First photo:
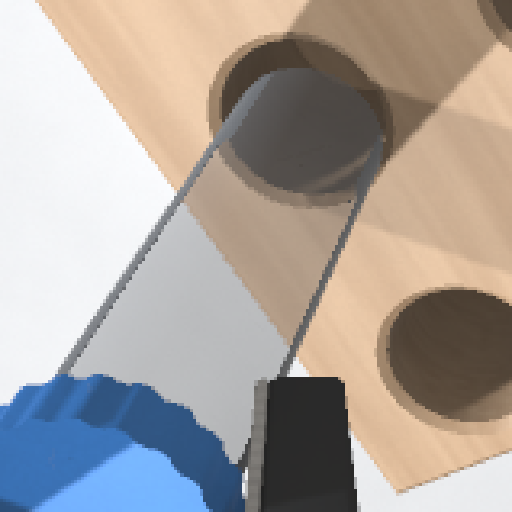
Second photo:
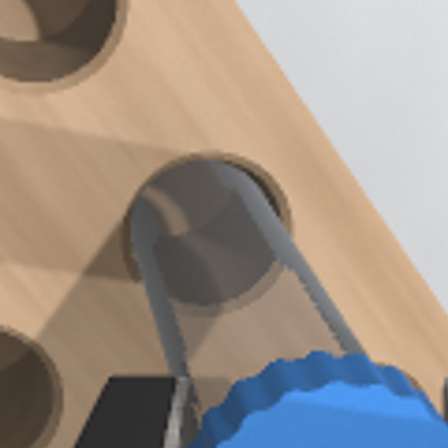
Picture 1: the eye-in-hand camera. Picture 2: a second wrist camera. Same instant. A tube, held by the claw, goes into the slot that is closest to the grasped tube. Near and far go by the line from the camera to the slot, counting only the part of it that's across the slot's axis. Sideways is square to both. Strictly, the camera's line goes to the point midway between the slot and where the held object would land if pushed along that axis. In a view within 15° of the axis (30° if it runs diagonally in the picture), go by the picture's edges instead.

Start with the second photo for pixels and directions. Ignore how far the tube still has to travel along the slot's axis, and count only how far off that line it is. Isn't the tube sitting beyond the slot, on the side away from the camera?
No

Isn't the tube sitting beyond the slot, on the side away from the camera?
No

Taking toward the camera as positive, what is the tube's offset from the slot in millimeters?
2.5 mm
